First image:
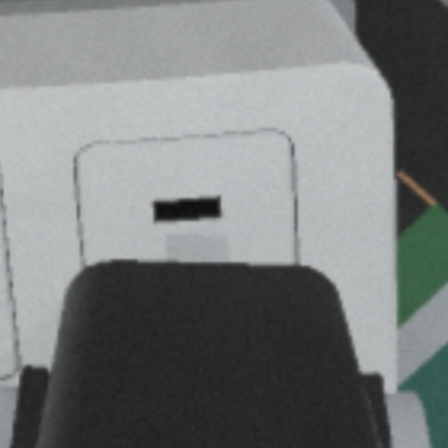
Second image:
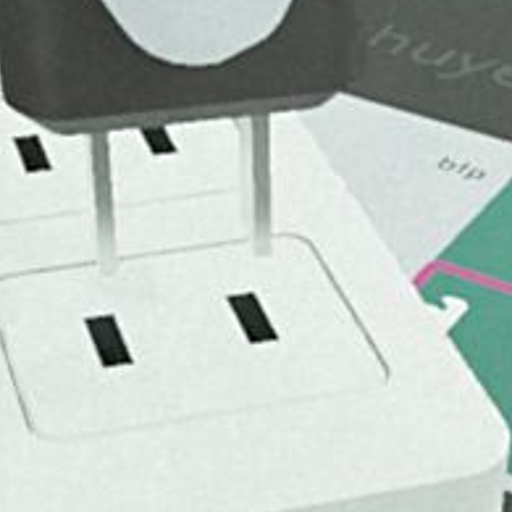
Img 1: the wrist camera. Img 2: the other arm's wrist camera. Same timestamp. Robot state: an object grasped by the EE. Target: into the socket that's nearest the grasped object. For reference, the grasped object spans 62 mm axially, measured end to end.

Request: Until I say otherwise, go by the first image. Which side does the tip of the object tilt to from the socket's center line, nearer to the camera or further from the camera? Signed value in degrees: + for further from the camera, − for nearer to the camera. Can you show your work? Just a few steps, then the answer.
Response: If it were straight, the object would be seen about 26° from end-on
It's seen about 28° from end-on
Its rear end leans 28 - 26 = 2° further from the camera, so its tip points nearer to the camera
So: -2
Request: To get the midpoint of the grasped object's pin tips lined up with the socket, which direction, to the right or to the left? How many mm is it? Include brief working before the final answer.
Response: Tip at [192, 290], socket at [190, 259]
Gap along the axis ≈ 8.2 mm
Pushed straight in, it lands at [190, 259]
Its miss has a component of 0.0 px to the left
Scale that way ≈ 8.94 px/mm
Offset = 0.0 / 8.94 = 0.0 mm
So: 0.0 mm
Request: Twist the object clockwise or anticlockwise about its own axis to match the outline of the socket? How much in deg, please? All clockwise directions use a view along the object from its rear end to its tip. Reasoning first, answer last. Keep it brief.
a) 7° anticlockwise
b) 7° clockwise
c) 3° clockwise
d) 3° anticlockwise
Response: Across its tip, its midline runs from [162, 289] to [222, 291]
Matched to the socket, that would run from [162, 292] to [222, 288]
So it's rolled about 7° clockwise
So: a
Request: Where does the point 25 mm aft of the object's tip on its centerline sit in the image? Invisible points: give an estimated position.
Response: [196, 418]
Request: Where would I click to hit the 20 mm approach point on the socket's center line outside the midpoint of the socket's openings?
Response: [196, 342]
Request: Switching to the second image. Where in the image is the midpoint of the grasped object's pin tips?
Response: [181, 248]
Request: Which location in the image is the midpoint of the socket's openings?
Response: [180, 328]
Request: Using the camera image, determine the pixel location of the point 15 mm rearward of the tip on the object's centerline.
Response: [173, 88]
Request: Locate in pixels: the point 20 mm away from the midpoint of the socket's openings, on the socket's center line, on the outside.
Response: [180, 124]
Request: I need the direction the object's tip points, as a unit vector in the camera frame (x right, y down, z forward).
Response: [0.04, 0.86, 0.50]
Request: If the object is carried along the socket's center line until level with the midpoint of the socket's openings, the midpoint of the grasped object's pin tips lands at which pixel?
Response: [181, 328]
